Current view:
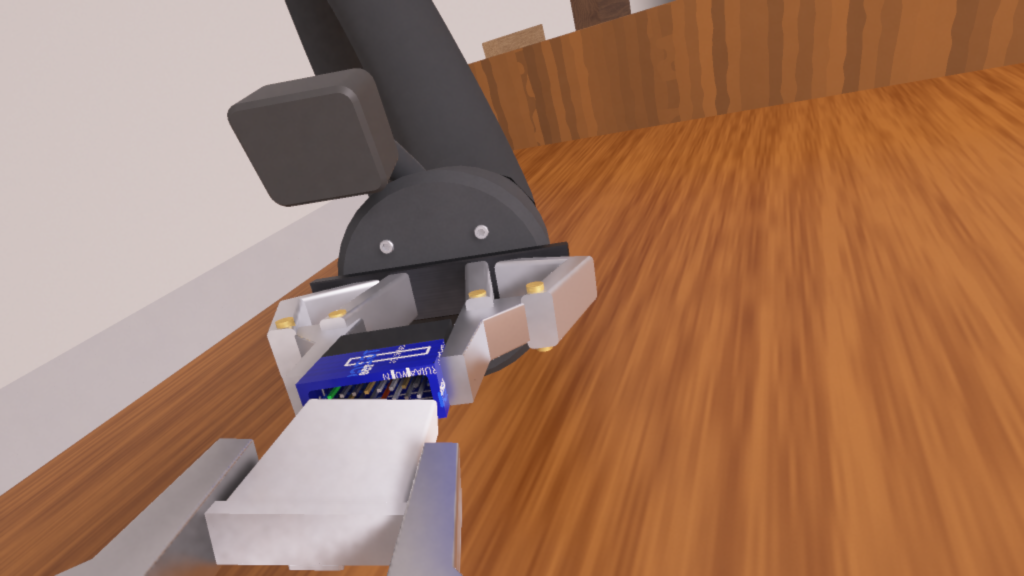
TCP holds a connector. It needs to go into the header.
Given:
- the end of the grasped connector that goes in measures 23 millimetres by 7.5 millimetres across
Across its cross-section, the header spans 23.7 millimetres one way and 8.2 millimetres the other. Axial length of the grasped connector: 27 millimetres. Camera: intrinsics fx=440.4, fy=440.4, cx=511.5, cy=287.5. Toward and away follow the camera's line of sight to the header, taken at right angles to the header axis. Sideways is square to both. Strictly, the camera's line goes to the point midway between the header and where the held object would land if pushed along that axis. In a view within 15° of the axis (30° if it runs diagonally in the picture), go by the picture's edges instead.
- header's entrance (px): (371, 401)
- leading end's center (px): (374, 416)
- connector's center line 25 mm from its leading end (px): (315, 529)
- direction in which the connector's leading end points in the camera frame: [0.00, -0.29, 0.96]

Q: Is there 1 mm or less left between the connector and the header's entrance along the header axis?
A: no
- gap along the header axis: 5.6 mm
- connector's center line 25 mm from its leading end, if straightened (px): (315, 529)
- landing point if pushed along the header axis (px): (383, 400)

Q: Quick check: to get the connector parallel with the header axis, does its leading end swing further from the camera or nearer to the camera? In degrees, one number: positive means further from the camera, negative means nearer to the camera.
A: 0

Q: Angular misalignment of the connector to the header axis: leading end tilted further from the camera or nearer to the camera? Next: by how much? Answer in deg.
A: 0 deg

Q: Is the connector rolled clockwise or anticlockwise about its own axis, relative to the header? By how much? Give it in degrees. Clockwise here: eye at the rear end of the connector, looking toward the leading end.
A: clockwise, 10 deg

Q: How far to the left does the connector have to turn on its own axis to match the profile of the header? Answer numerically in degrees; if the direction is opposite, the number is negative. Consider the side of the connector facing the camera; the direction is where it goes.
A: 10

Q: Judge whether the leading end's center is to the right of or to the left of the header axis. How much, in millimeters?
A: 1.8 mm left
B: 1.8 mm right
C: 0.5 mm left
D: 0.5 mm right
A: B

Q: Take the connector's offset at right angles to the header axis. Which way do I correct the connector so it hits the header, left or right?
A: left

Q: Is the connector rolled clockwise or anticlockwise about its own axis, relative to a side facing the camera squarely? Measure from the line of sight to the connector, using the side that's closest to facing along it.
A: anticlockwise

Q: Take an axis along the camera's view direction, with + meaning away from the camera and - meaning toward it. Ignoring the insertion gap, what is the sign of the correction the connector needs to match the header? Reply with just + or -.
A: +
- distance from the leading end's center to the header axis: 2.2 mm
